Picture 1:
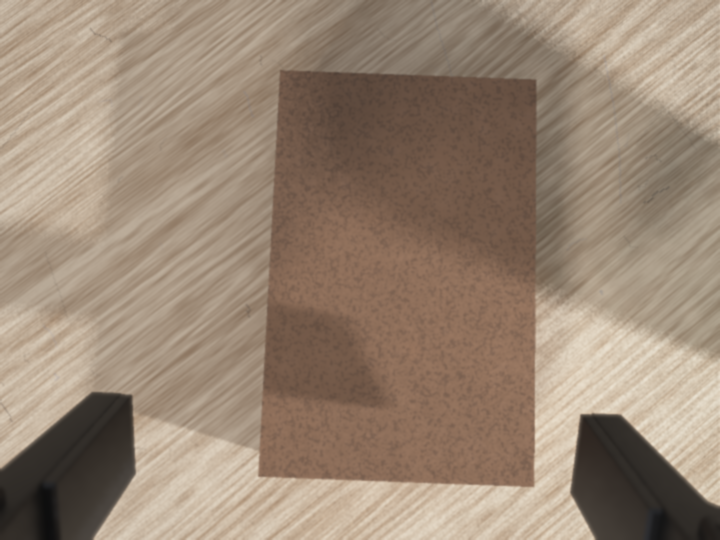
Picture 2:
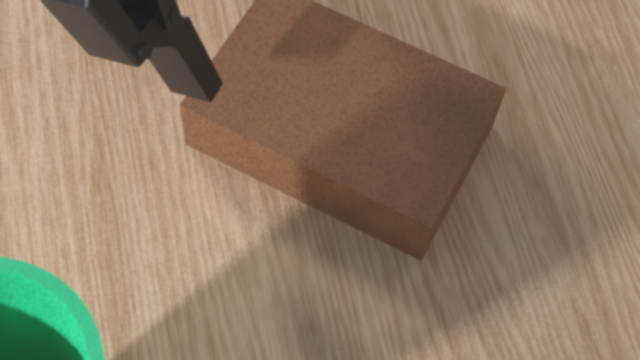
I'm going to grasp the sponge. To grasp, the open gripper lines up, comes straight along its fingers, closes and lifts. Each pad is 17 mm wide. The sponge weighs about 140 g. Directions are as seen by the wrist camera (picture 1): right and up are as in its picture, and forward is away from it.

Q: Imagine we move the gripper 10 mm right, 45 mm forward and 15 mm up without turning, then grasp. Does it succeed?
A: Yes.

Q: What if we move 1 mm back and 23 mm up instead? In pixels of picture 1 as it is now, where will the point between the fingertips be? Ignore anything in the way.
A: (354, 327)

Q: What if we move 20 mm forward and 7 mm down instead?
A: (355, 449)
